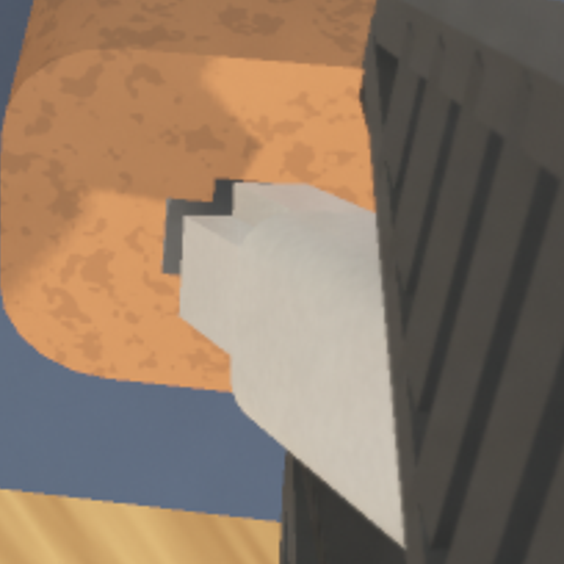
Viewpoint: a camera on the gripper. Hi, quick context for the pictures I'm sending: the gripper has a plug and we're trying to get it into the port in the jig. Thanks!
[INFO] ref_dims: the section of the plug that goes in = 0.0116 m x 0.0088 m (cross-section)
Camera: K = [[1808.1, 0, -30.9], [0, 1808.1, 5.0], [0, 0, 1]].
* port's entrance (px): (247, 244)
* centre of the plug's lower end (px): (265, 265)
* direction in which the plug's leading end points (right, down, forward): [-0.18, -0.06, 0.98]
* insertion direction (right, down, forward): [0.16, -0.52, 0.84]
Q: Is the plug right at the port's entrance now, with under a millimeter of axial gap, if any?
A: no
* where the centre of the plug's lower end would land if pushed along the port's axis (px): (268, 172)
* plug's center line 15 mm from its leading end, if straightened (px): (259, 428)
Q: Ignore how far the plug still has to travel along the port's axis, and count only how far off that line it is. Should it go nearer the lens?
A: No
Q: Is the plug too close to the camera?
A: Yes.
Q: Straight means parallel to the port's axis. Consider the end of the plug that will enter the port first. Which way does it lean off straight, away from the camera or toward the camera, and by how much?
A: Away from the camera, 29°
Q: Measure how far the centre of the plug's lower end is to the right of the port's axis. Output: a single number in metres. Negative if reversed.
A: 0.0013
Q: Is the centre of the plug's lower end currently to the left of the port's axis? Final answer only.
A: no
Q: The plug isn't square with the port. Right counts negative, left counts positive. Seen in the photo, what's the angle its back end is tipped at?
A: -20°
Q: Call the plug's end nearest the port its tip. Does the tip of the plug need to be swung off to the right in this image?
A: Yes.
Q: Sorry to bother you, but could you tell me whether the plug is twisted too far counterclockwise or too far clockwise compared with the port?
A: Clockwise
